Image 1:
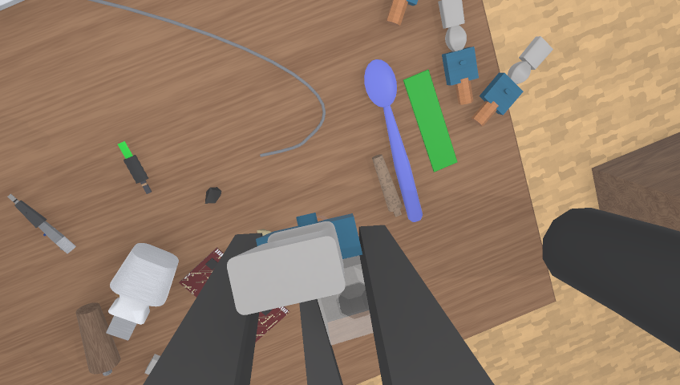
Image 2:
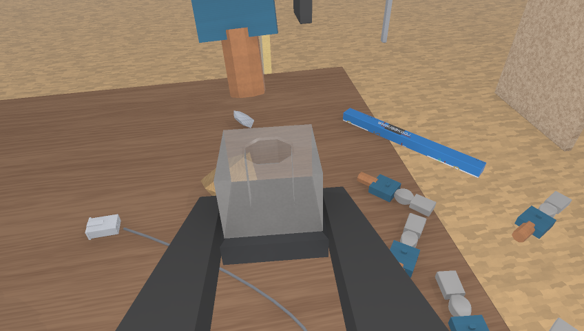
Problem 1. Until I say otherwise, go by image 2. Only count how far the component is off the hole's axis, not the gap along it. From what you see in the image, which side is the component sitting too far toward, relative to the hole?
The left
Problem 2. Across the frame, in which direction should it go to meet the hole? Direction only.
right
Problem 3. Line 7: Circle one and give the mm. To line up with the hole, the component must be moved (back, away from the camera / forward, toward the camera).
Forward, toward the camera, 31.8 mm
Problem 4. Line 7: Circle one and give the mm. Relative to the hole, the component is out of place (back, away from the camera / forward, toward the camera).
Back, away from the camera, 31.8 mm
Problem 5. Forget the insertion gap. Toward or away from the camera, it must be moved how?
Toward the camera
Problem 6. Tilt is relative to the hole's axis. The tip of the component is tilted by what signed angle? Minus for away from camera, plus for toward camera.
+13°
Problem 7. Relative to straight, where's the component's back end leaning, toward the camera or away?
It's leaning away from the camera.
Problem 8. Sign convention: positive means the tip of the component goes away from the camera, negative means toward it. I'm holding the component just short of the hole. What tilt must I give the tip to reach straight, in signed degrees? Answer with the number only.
13
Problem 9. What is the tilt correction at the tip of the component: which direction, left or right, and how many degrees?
Left, 2°
